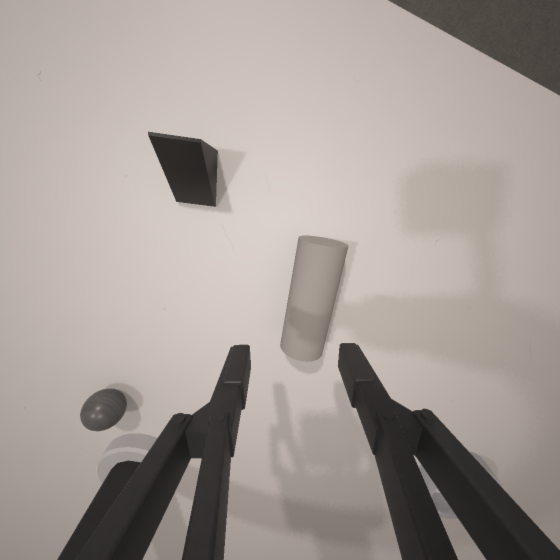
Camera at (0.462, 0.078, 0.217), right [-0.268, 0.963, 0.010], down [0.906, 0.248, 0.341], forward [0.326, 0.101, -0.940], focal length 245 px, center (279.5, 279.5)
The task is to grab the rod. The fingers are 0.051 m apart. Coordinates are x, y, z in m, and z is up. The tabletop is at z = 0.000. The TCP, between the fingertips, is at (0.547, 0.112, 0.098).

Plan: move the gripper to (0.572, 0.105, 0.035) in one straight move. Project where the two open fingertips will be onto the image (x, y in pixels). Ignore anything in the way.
(243, 331) and (303, 330)

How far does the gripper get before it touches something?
About 0.063 m

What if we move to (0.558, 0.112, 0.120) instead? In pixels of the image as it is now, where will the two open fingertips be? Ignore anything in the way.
(241, 400) and (340, 399)
